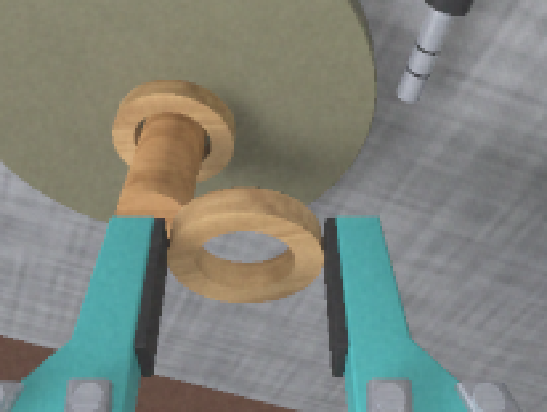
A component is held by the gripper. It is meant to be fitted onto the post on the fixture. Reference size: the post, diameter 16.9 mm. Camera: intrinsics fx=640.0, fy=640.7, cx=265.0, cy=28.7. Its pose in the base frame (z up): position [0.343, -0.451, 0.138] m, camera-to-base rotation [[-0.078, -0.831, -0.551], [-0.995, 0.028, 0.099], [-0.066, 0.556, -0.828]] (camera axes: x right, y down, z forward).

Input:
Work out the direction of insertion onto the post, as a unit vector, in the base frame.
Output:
[0.00, 0.00, -1.00]

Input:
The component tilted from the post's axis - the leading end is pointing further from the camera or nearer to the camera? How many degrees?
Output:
3° nearer

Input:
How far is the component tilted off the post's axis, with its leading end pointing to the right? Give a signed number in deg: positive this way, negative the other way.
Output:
-4

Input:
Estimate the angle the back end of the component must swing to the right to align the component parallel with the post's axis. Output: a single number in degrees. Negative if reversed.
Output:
-4

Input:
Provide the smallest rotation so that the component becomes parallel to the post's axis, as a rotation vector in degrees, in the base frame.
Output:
[-4, 4, 0]

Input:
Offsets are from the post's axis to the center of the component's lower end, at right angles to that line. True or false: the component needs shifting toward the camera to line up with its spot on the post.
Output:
False

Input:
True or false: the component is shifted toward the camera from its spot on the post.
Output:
True

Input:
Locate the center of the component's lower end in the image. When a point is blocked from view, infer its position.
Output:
(246, 235)

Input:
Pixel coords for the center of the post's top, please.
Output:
(152, 217)

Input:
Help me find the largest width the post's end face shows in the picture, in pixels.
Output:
74

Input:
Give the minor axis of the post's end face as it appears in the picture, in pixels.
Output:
48

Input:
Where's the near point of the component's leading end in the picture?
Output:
(259, 187)

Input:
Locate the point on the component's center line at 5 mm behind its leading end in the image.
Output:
(245, 255)

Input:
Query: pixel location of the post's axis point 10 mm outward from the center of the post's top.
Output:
(142, 254)

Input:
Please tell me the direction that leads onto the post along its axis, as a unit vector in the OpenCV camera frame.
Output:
[0.07, -0.56, 0.83]

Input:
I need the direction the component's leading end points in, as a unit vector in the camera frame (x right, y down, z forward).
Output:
[0.00, -0.61, 0.80]

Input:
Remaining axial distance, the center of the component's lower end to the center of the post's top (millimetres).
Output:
8.1 mm

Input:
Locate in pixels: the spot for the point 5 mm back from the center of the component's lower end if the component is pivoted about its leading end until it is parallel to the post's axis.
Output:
(243, 255)

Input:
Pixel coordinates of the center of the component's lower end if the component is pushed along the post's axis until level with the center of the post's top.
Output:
(249, 204)
